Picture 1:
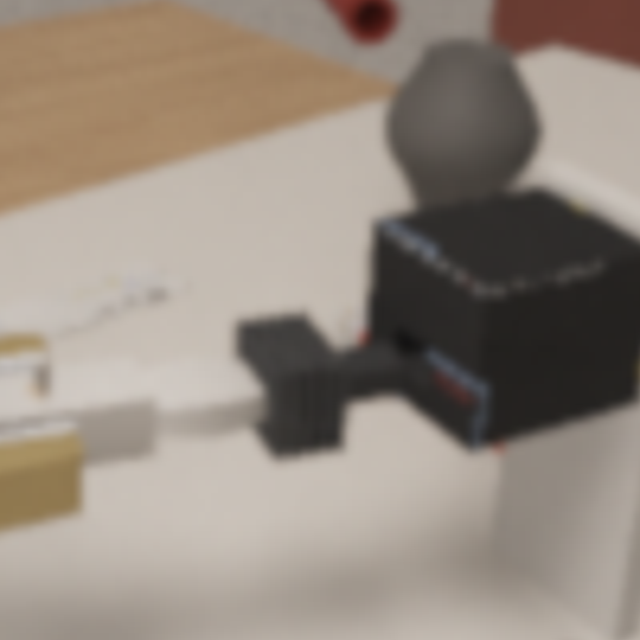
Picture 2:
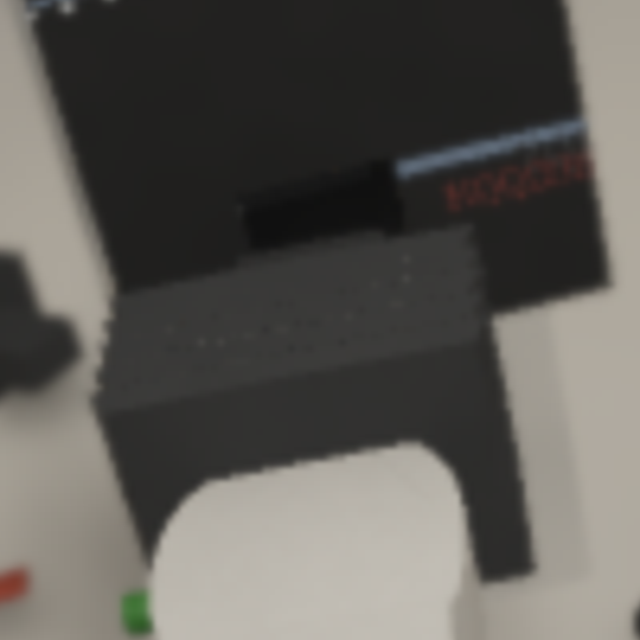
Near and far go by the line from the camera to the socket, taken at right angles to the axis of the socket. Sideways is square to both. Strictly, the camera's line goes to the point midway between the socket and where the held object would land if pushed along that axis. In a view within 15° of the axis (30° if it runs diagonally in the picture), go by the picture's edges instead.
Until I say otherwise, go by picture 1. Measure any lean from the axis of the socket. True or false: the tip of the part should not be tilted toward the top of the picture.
False
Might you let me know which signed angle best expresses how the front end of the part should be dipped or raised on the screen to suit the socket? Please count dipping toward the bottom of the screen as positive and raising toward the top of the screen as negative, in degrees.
-5°
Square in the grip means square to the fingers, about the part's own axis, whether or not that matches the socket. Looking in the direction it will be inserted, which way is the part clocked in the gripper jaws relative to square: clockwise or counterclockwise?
Counterclockwise
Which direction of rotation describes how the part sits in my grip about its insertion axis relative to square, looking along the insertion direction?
Counterclockwise
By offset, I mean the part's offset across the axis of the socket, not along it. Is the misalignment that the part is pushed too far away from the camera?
Yes
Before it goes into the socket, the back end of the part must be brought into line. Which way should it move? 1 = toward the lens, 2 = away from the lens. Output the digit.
1
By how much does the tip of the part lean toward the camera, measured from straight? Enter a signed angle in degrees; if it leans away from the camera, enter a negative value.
9°
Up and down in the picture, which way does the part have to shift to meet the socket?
Up
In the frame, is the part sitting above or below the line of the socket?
Below
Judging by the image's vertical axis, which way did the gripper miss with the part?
Down
